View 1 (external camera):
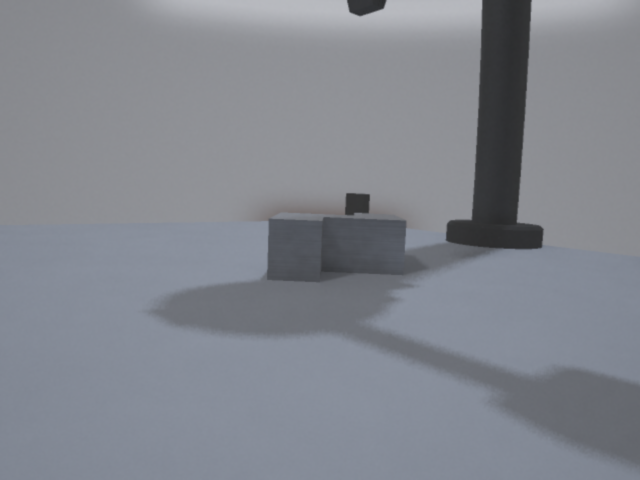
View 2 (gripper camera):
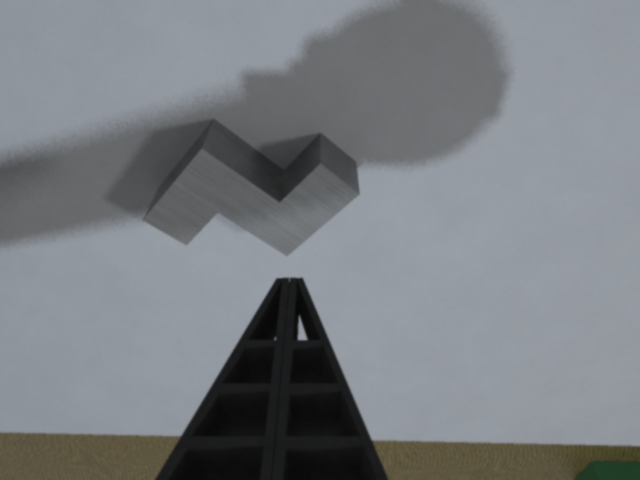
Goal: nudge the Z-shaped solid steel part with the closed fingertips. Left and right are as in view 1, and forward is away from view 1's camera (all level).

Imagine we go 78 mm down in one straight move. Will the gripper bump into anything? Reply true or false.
false
